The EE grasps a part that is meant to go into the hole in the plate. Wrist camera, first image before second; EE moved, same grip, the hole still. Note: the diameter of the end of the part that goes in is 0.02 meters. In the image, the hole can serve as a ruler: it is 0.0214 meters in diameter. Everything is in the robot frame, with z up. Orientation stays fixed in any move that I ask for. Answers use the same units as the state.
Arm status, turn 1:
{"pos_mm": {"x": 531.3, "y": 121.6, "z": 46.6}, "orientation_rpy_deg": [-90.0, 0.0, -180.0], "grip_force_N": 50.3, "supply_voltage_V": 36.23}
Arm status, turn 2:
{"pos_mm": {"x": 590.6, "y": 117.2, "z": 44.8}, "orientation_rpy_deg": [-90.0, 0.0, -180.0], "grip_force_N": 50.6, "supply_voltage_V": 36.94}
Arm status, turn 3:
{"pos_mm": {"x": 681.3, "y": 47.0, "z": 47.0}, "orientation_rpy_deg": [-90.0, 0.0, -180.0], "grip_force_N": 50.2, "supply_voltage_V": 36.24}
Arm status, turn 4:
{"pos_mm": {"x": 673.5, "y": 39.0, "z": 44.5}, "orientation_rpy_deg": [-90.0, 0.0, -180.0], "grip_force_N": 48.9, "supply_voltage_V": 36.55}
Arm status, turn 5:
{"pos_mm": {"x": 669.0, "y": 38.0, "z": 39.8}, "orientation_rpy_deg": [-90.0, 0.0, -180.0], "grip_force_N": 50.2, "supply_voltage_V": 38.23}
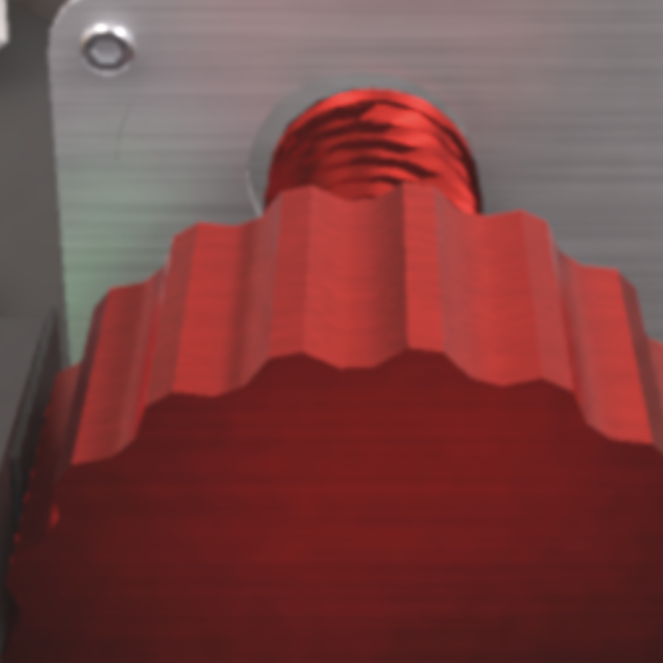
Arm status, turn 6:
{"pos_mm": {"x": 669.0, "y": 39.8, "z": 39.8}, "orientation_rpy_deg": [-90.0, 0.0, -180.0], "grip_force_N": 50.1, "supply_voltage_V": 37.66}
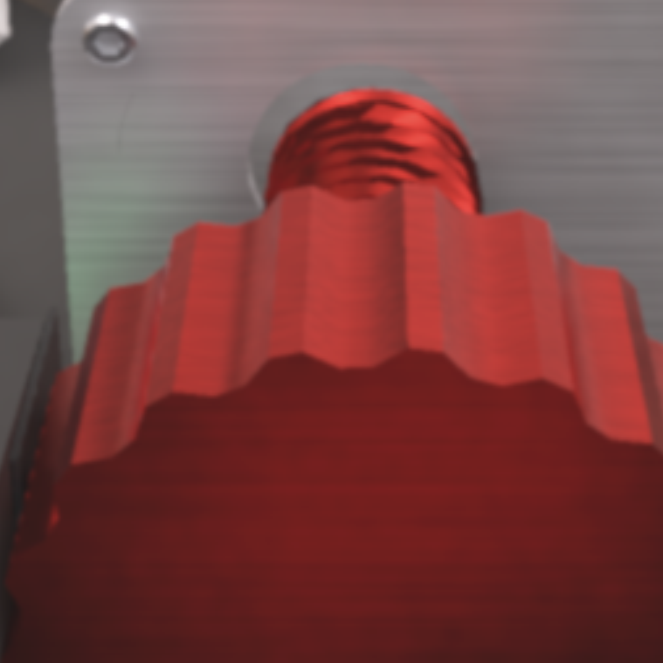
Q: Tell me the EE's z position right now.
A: 39.8 mm
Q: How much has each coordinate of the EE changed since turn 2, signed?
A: {"x": 78.4, "y": -77.4, "z": -5.0}
